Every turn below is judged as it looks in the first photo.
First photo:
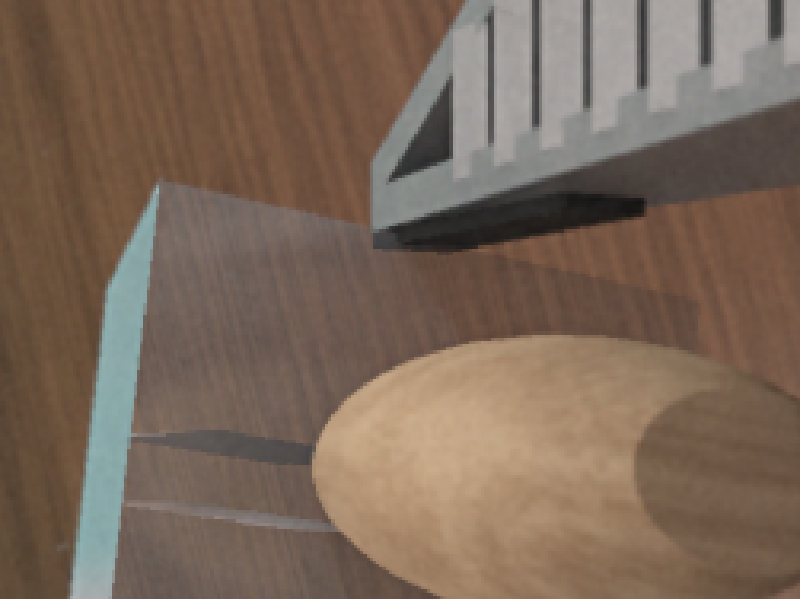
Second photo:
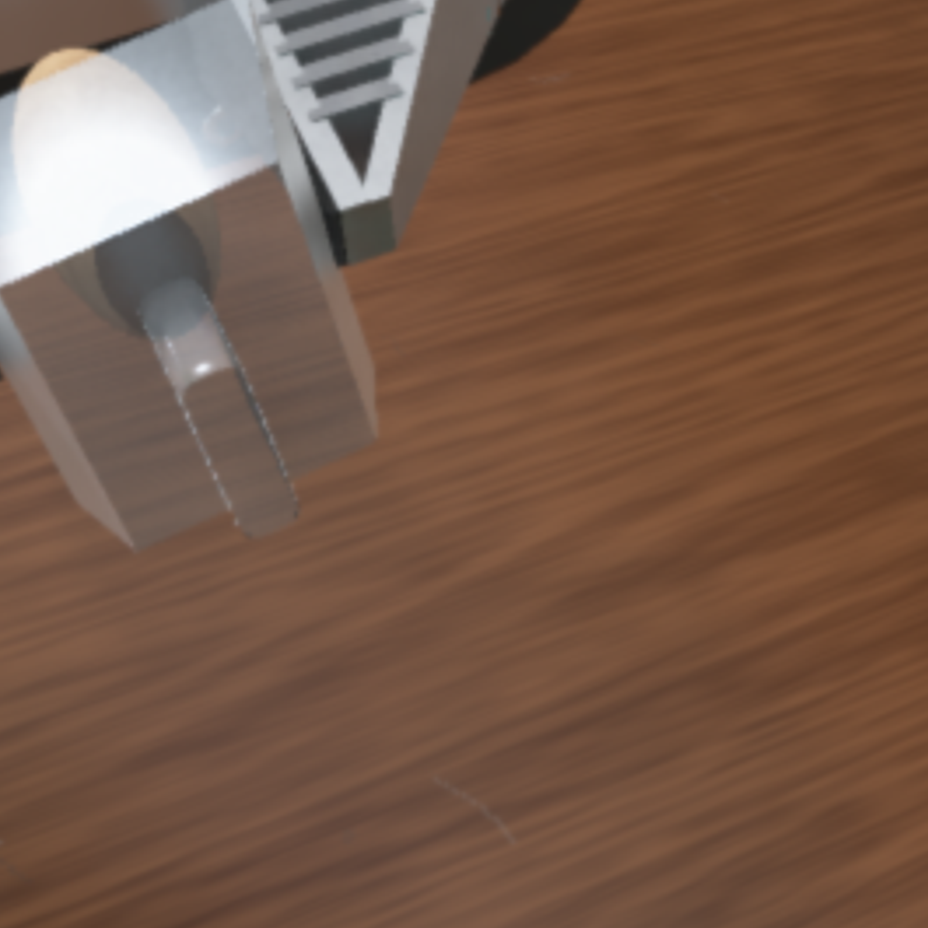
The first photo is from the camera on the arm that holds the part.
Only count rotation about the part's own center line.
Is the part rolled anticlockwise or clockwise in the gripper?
clockwise
